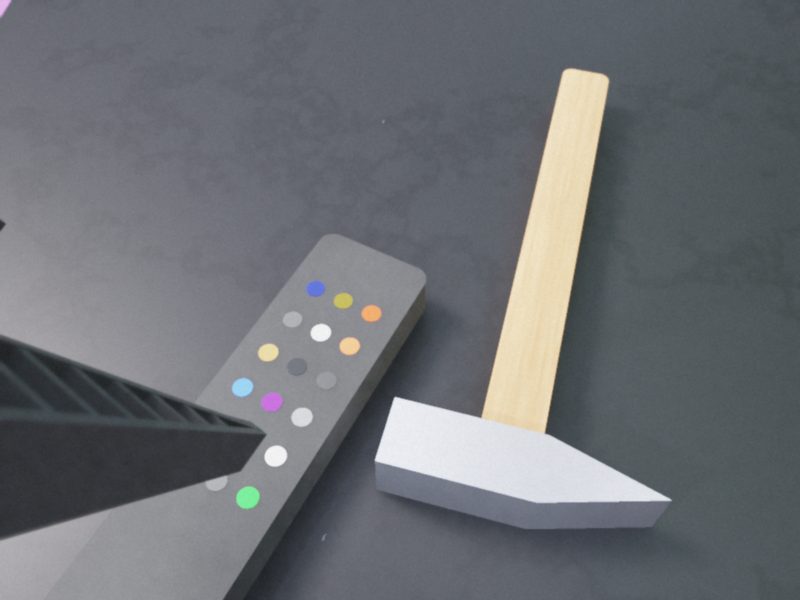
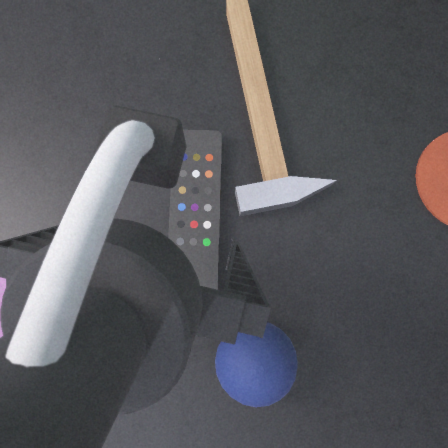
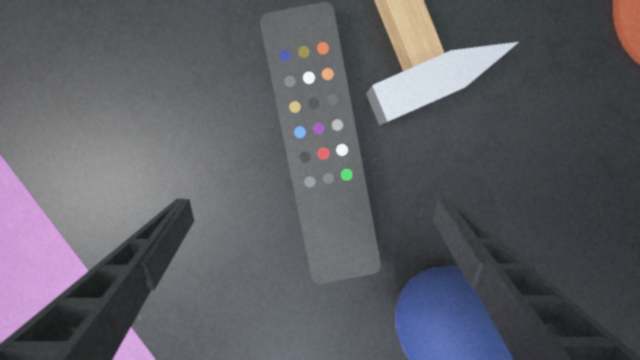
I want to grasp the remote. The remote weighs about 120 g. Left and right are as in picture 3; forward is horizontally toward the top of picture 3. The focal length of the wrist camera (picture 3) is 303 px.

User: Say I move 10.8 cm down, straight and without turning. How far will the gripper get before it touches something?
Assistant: About 10.2 cm

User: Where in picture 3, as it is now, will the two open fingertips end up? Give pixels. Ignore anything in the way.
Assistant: (253, 184) and (375, 184)

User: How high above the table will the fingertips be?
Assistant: -0.4 cm
